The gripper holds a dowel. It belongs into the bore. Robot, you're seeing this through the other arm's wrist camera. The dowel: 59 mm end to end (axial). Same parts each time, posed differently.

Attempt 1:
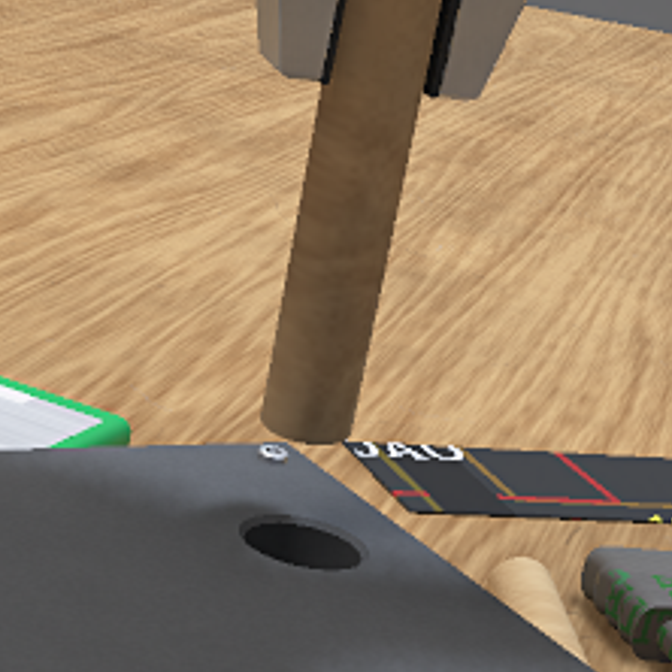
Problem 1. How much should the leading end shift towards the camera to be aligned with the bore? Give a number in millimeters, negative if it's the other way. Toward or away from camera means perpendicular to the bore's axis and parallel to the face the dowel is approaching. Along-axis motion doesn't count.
8

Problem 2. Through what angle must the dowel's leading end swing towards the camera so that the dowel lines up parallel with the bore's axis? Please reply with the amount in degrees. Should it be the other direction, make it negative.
6

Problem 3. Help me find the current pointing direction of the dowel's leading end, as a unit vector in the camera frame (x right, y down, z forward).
[-0.11, 0.89, 0.45]

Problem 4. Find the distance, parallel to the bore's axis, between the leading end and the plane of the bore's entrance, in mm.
12 mm

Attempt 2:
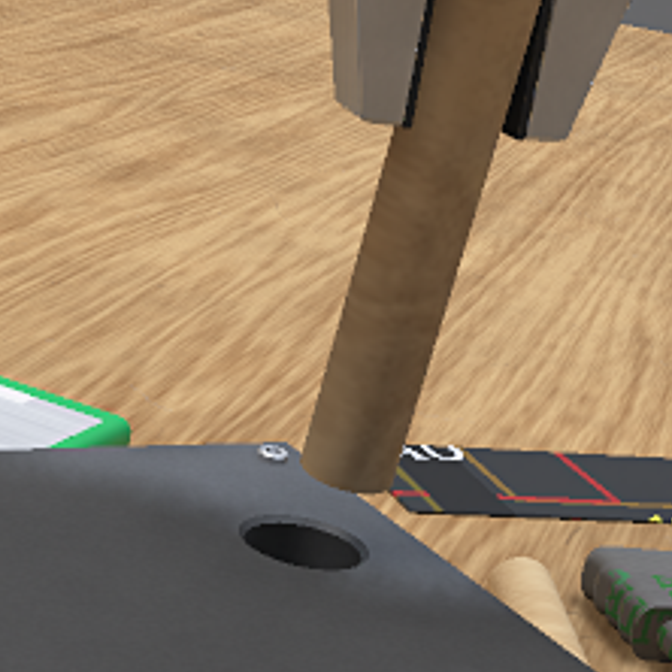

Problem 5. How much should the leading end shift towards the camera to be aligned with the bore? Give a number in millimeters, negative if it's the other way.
1

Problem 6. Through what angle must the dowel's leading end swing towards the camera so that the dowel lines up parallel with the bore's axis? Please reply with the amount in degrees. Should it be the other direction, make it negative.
4

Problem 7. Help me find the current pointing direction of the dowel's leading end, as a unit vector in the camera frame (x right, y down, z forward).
[-0.19, 0.88, 0.43]

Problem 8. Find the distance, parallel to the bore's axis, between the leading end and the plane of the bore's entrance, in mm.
9 mm

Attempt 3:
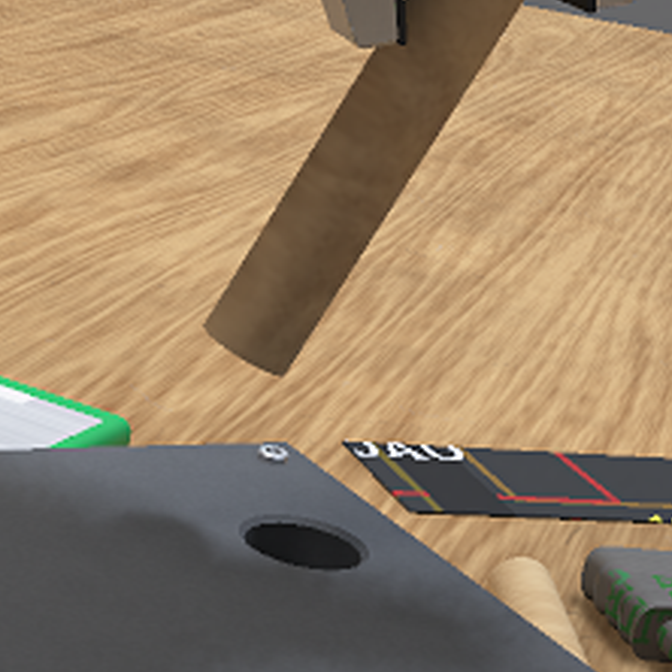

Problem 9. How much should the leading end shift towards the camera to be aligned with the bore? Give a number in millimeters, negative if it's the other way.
1

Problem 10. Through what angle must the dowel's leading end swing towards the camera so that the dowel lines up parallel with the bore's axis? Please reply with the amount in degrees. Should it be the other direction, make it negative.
-6

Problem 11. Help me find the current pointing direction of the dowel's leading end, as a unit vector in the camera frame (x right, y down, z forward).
[-0.50, 0.82, 0.28]

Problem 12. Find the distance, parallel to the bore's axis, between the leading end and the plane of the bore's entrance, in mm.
21 mm
